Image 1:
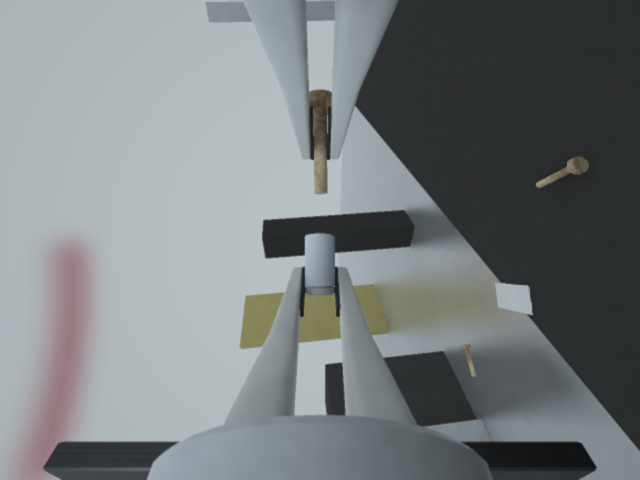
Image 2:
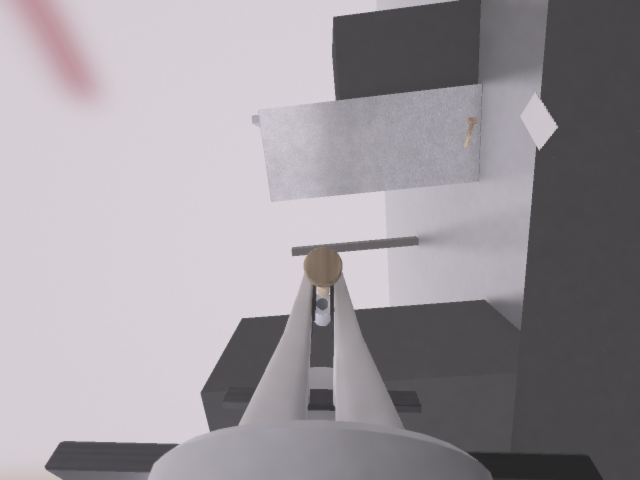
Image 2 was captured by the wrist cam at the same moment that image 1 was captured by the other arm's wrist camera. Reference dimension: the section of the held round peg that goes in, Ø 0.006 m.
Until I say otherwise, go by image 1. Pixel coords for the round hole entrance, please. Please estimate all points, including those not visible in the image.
(320, 235)

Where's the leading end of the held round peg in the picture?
(320, 193)

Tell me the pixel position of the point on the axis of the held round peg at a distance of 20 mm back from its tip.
(320, 149)

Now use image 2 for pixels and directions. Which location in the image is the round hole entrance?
(322, 303)

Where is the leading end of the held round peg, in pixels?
(323, 291)

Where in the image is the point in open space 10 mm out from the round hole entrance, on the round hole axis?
(322, 297)

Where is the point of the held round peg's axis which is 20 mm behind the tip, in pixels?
(323, 281)

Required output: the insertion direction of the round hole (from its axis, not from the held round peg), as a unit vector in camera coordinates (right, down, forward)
[0.00, 0.50, 0.86]

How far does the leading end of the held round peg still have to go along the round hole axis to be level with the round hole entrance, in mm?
19.4 mm

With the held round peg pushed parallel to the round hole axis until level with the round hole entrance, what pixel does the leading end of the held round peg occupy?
(323, 303)

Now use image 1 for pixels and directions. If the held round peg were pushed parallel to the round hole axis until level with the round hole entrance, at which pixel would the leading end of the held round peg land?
(320, 235)

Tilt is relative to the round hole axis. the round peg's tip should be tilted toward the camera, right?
yes

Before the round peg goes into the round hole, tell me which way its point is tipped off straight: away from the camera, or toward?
Away

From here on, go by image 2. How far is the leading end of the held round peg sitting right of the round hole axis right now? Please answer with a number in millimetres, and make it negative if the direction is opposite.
0.4

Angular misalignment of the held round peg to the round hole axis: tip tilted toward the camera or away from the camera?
Away
